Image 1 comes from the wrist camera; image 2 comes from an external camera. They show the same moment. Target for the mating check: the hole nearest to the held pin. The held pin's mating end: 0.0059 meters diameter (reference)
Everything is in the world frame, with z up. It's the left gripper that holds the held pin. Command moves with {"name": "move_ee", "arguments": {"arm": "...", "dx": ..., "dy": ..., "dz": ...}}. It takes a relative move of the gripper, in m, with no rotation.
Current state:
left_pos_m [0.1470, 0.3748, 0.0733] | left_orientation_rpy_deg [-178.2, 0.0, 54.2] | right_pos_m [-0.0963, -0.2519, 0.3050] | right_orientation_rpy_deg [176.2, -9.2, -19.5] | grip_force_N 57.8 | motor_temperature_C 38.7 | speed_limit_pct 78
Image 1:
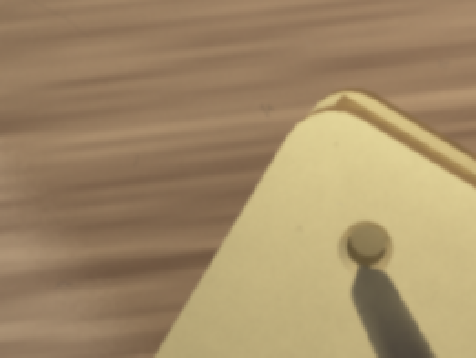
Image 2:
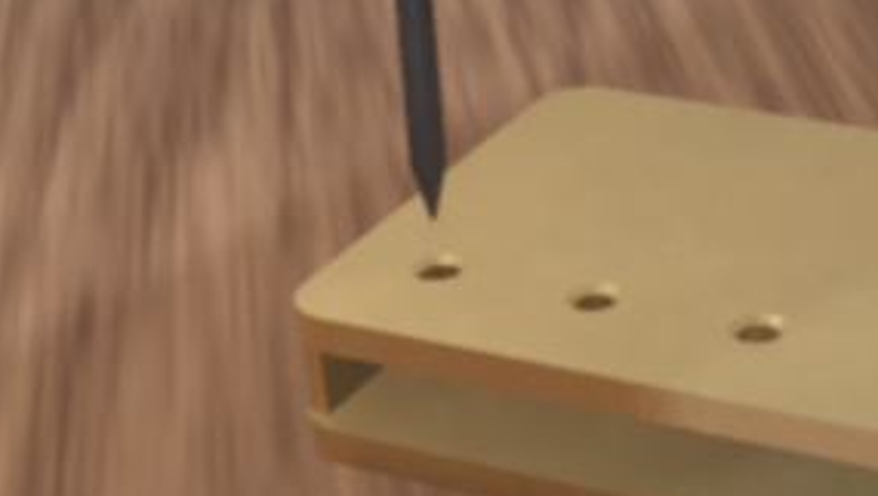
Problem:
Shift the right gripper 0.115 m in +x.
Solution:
{"name": "move_ee", "arguments": {"arm": "right", "dx": 0.1150, "dy": 0.0000, "dz": 0.0000}}
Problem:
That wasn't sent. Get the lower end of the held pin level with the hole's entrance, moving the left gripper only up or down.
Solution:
{"name": "move_ee", "arguments": {"arm": "left", "dx": 0.0000, "dy": 0.0000, "dz": -0.0082}}
